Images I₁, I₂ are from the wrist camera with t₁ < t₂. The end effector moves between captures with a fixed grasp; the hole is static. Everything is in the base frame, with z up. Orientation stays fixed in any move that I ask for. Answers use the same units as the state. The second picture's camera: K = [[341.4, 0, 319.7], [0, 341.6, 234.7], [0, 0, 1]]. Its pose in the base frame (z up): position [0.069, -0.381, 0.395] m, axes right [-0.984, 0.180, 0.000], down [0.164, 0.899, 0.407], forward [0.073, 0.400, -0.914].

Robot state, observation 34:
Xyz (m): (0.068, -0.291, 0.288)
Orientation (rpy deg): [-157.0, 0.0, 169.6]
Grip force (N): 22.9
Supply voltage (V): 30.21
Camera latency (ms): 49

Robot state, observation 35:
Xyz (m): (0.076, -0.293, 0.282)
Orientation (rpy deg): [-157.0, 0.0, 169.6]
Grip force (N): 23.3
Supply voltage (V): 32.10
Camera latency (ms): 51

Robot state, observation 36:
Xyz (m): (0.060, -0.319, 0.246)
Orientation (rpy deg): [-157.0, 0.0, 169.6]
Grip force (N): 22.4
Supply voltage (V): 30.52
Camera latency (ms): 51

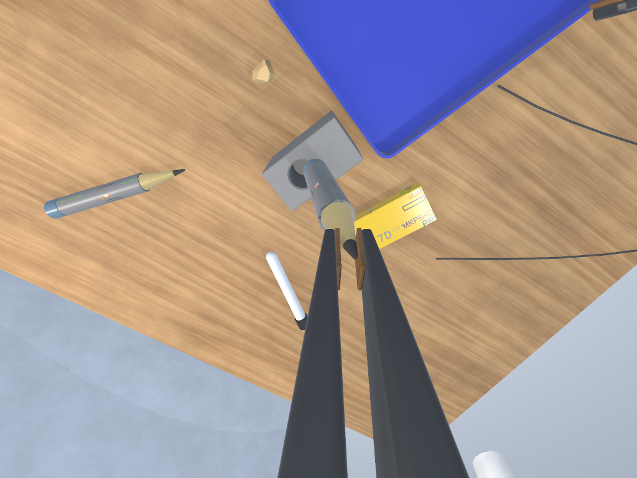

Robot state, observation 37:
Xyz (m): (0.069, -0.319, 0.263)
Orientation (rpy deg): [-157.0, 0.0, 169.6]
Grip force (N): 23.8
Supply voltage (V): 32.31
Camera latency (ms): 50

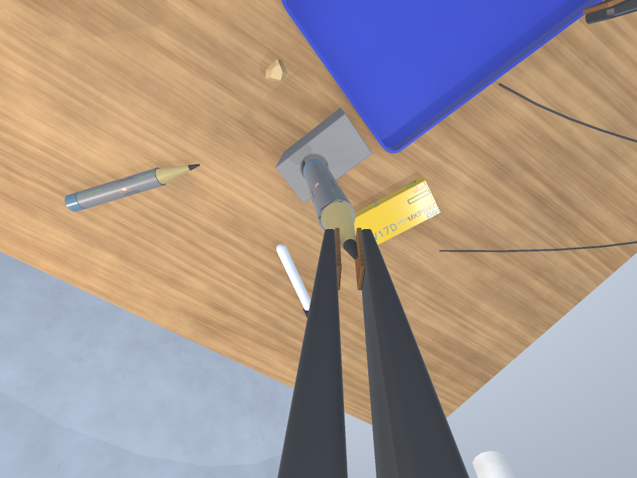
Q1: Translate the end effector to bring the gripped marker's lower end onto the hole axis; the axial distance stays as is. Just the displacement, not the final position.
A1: (0.001, 0.003, 0.000)
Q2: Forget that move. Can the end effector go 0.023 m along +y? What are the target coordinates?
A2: (0.069, -0.296, 0.263)
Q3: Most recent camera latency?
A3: 50 ms
